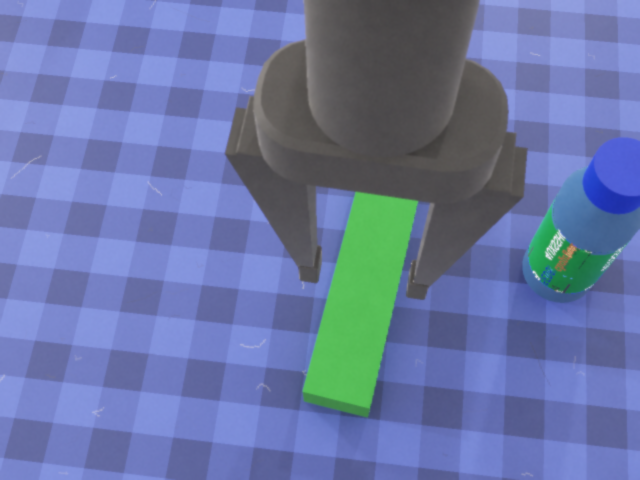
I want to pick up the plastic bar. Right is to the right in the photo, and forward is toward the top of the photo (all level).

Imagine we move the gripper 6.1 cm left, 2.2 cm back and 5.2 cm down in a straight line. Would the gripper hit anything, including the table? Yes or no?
Yes
